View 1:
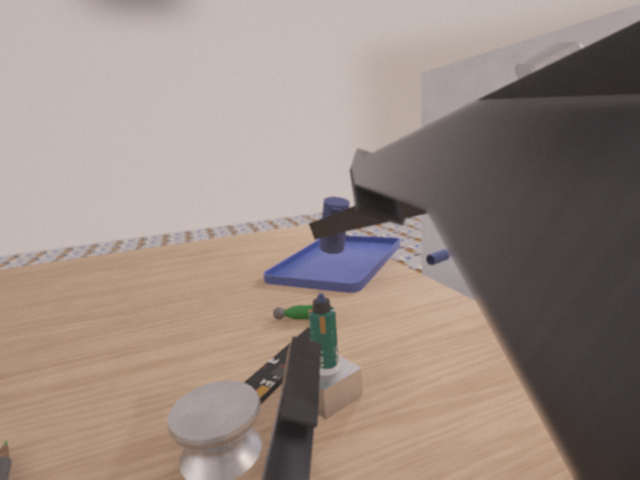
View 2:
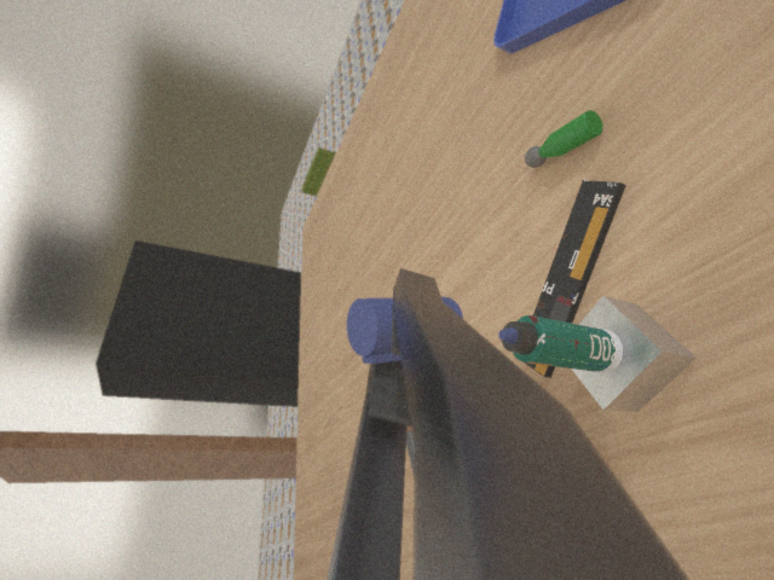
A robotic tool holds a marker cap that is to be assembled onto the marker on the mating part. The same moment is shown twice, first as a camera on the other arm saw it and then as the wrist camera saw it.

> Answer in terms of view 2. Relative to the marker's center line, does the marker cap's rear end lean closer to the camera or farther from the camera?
Closer

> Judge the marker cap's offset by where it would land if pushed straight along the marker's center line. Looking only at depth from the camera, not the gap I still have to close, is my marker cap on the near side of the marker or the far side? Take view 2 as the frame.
It's on the near side.

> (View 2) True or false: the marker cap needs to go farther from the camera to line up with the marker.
True
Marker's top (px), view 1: [320, 294]
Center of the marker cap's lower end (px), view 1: [331, 248]
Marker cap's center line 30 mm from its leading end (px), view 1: [335, 207]
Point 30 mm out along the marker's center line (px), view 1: [317, 253]
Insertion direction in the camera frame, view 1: [0.07, 0.97, 0.25]
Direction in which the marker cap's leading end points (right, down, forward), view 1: [-0.08, 0.89, 0.45]
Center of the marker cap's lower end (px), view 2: [446, 321]
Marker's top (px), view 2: [502, 334]
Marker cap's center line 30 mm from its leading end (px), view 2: [373, 326]
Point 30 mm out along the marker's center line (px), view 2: [438, 324]
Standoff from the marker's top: 3.34 cm
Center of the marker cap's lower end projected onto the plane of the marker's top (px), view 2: [519, 334]
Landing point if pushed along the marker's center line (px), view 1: [334, 293]
